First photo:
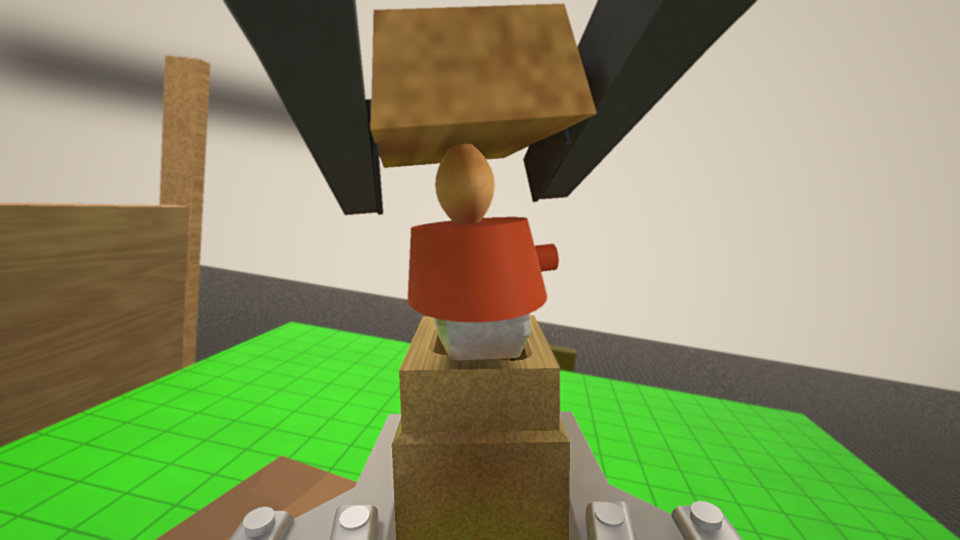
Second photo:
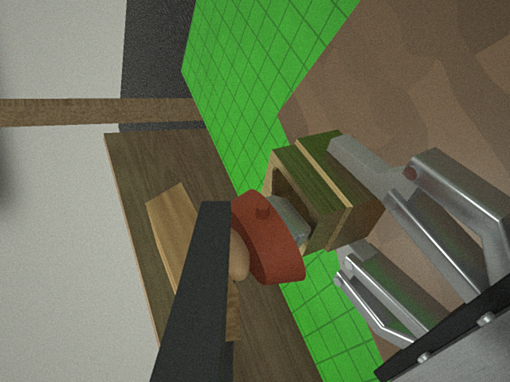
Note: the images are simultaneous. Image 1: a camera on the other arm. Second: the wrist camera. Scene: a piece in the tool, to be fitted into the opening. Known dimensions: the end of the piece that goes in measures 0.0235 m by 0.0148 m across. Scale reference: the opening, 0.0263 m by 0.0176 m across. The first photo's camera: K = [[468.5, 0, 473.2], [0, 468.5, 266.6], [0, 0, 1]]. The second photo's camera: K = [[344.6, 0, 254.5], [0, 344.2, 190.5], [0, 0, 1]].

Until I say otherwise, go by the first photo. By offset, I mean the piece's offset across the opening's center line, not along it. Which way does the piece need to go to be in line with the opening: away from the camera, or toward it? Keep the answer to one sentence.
It needs to go away from the camera.
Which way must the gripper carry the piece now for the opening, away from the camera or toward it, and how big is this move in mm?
Away from the camera, 9.7 mm.
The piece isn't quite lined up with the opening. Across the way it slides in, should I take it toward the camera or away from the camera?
away
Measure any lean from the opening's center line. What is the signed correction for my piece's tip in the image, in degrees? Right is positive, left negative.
-4°
